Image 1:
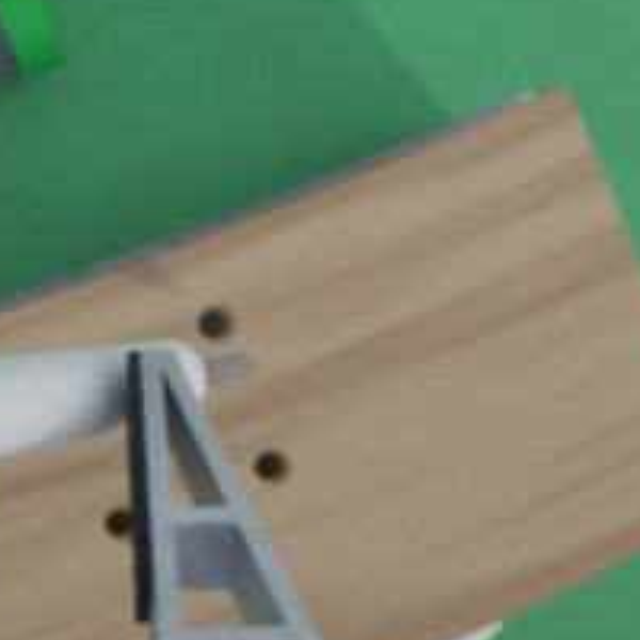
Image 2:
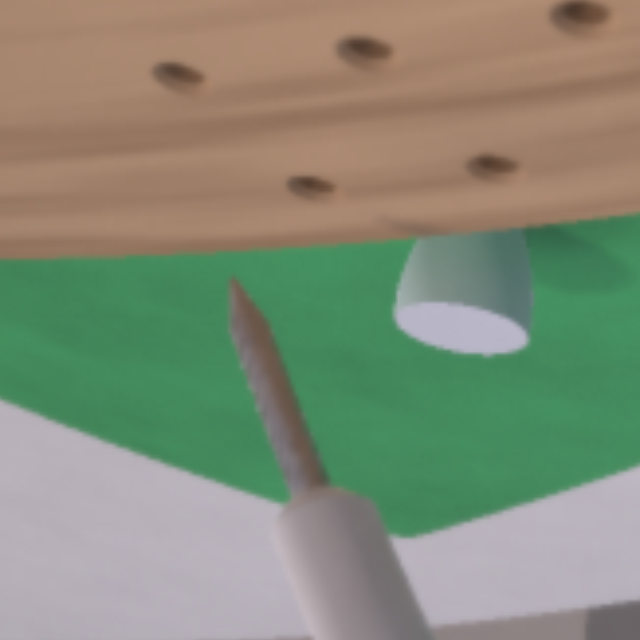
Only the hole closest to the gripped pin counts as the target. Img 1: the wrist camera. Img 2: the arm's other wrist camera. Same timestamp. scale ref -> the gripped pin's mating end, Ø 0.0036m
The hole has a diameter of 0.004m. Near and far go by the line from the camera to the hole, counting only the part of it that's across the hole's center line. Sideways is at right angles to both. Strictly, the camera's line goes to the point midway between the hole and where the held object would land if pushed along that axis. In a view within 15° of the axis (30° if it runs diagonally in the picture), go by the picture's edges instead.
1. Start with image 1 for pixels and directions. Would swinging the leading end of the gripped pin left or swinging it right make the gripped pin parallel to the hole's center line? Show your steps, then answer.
Leading end at (257, 364)
50 mm back along its center line: (55, 398)
If it were straight, that would be at (320, 394)
The difference has a component of 261.0 px left
At about 10.6 px/mm, that's 261.0 / 10.6 = 24.6 mm
Its tail end leans asin(24.6 / 50) = 29° that way, so its leading end points right
=> left

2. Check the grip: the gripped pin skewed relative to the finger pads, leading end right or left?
right

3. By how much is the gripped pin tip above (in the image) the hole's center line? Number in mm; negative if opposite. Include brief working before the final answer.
Leading end at (257, 364), hole at (212, 324)
Gap along the axis ≈ 12.5 mm
Pushed straight in, it lands at (245, 358)
Its miss has a component of 35.2 px down in the image
Scale that way ≈ 7.58 px/mm
Offset = 35.2 / 7.58 = 4.6 mm
=> -4.6

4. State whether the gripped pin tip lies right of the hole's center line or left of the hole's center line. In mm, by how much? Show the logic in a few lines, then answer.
Leading end at (257, 364), hole at (212, 324)
Gap along the axis ≈ 12.5 mm
Pushed straight in, it lands at (245, 358)
Its miss has a component of 32.5 px right
Scale that way ≈ 7.73 px/mm
Offset = 32.5 / 7.73 = 4.2 mm
=> 4.2 mm right

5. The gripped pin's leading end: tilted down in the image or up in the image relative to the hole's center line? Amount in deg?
0°

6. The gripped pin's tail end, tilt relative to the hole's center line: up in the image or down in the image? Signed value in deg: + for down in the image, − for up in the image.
0
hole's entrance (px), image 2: (315, 190)
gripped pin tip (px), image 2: (232, 278)
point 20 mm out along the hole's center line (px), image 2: (275, 376)
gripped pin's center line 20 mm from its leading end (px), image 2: (302, 466)
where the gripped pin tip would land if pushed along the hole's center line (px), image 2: (259, 162)

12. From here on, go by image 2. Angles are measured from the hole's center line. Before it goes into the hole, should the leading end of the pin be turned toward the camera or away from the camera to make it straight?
toward

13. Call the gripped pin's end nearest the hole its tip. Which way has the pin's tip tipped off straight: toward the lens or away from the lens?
Away from the lens, by 12°.
